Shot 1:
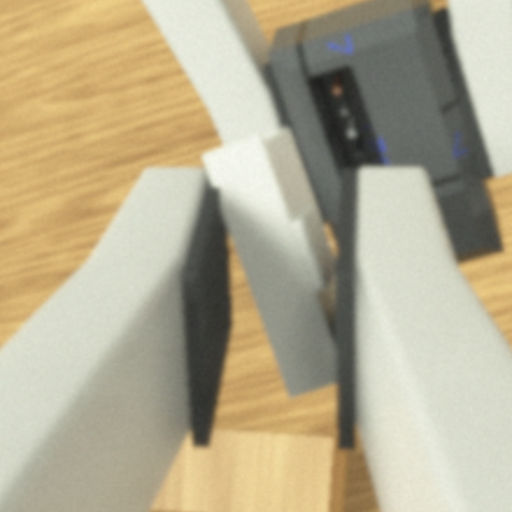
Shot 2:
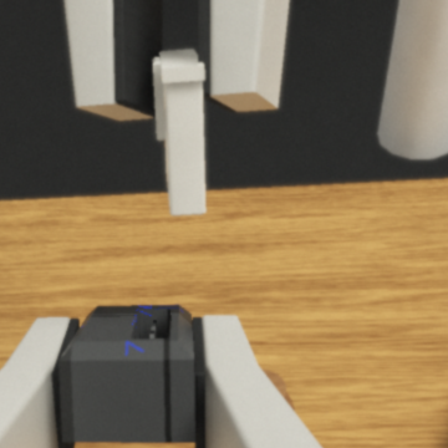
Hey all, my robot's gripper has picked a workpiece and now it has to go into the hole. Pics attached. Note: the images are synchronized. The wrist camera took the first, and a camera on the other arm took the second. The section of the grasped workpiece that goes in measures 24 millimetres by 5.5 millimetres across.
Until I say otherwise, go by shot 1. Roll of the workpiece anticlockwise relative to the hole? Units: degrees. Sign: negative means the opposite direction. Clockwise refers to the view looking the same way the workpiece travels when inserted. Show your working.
Across its leading end, its midline runs from [266, 134] to [336, 331]
Matched to the hole, that would run from [270, 132] to [332, 333]
So it's rolled about 2° anticlockwise
Answer: 2

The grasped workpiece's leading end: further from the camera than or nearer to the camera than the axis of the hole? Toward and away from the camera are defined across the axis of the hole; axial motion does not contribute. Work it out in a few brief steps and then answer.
Shot 1: leading end at [301, 233], hole at [358, 158]
Shot 2: leading end at [184, 194], hole at [152, 322]
Let g be the gap along the axis, d the offset away from shot 1's camera, and s the offset to the right in shot 1
s ≈ -5.6 mm
In shot 1 it looks 9.0 mm out along the axis: 0.33 g + 0.94 d + 0.05 s = 9.0
In shot 2 it looks 21.6 mm out along the axis: 0.98 g + 0.19 d + 0.1 s = 21.6
Solving: g = 22.2 mm, d = 2.1 mm
Answer: Further

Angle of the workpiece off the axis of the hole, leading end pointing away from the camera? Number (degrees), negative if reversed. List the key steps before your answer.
Leading end at [301, 233]
20 mm back along its center line: [277, 264]
If it were straight, that would be at [288, 309]
The difference has a component of 41.1 px nearer to the camera
At about 9.13 px/mm, that's 41.1 / 9.13 = 4.5 mm
Its back end leans asin(4.5 / 20) = 13° that way, so its leading end points further from the camera
Answer: 13

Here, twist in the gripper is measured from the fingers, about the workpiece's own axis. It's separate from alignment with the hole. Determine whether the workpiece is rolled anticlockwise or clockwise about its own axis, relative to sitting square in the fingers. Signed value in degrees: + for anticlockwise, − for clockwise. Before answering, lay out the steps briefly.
Across its leading end, its midline runs from [266, 134] to [336, 331]
Square in the fingers, that would run from [301, 128] to [302, 336]
So it's rolled about 19° anticlockwise
Answer: 19
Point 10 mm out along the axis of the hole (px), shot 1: [356, 185]
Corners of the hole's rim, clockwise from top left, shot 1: [305, 77], [351, 63], [409, 236], [365, 249]
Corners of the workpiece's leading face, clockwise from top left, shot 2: [166, 177], [196, 175], [206, 214], [170, 216]
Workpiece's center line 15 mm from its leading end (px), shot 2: [181, 104]
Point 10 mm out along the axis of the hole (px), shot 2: [151, 266]
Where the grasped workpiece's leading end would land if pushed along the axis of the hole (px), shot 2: [186, 322]
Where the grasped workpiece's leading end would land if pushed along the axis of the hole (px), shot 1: [313, 167]

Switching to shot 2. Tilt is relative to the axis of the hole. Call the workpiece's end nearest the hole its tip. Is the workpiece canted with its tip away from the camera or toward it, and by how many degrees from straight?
Tip away from the camera, 14°

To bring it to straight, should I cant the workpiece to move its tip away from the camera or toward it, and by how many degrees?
Tip toward the camera, 14°

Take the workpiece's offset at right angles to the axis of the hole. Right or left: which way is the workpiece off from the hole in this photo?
It's off to the right.
